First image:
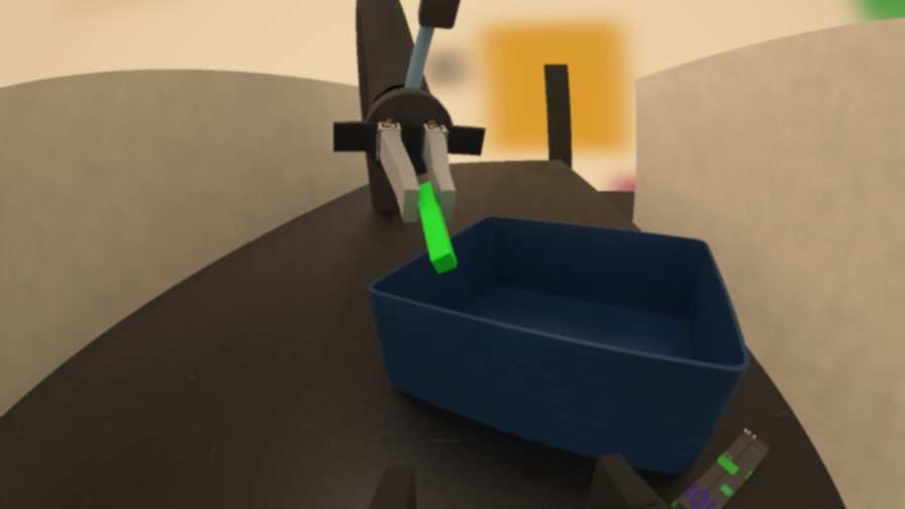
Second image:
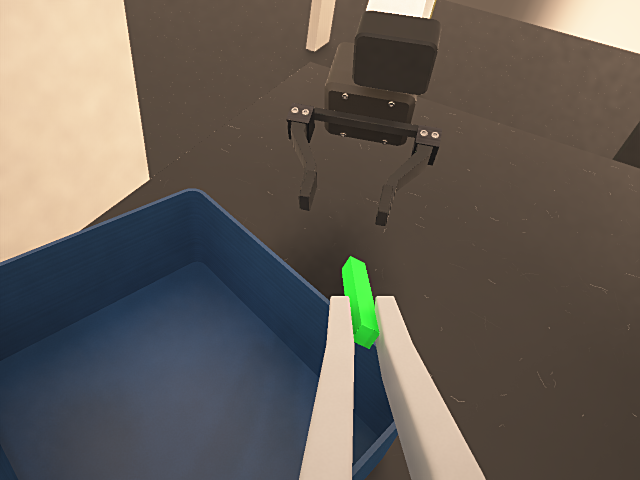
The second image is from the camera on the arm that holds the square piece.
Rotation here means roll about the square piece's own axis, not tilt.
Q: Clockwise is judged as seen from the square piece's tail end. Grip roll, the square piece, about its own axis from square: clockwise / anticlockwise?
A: Clockwise
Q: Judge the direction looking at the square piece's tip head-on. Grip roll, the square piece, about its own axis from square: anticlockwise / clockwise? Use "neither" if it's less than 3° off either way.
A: Anticlockwise
